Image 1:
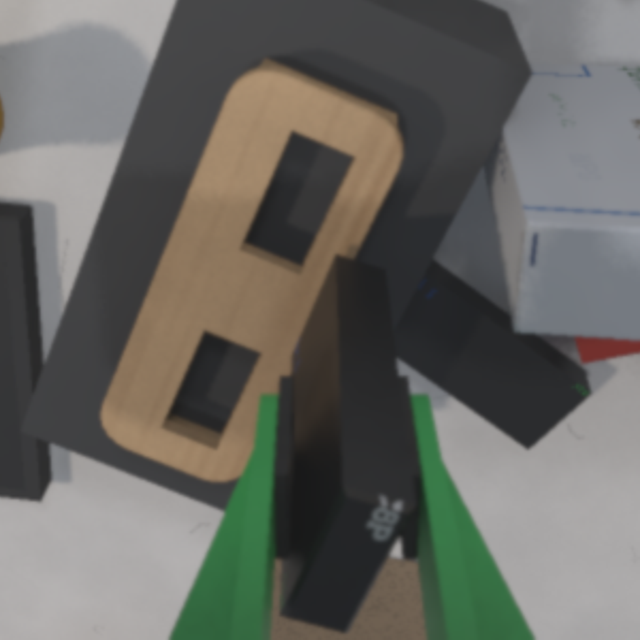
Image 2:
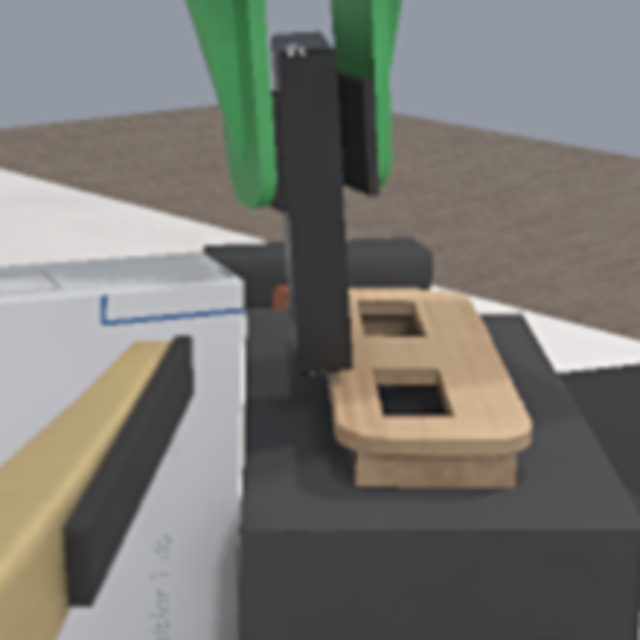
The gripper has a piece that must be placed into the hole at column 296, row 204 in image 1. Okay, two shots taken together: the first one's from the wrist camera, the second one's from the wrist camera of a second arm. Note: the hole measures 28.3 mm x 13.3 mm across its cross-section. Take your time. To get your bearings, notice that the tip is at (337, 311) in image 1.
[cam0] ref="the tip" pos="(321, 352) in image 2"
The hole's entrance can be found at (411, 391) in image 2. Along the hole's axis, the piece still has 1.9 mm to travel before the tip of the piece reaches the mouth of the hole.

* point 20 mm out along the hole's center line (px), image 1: (282, 255)
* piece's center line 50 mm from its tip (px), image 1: (343, 500)
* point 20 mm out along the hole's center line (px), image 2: (416, 289)
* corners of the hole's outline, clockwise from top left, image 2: (371, 367), (438, 368), (455, 418), (382, 417)
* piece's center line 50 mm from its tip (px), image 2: (305, 103)
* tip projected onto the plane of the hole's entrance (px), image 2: (321, 361)
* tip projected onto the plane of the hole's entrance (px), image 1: (338, 305)
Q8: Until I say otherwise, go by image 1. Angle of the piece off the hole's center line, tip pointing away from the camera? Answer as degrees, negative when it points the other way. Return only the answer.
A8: 0
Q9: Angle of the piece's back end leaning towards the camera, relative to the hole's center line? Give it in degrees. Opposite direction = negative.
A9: 0
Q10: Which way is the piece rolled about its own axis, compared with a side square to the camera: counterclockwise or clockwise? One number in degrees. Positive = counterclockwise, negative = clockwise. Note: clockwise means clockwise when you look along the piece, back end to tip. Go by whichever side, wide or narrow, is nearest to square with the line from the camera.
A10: -22
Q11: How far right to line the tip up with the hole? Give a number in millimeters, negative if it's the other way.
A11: -12.1
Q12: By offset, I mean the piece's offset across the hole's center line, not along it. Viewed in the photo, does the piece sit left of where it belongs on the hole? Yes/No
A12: No
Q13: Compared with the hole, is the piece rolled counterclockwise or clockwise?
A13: counterclockwise
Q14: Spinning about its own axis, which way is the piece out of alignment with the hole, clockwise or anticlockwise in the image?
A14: It's out anticlockwise.
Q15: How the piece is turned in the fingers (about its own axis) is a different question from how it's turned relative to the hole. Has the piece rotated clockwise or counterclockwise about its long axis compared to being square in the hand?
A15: clockwise
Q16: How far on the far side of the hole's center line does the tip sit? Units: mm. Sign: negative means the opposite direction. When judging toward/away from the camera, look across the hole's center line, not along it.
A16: +20.6
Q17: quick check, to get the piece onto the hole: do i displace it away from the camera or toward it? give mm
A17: toward the camera, 20.6 mm
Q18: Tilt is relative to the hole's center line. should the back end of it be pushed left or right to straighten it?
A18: left
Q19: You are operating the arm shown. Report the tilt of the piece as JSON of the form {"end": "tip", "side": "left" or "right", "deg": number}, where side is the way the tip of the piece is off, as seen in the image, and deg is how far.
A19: {"end": "tip", "side": "left", "deg": 6}
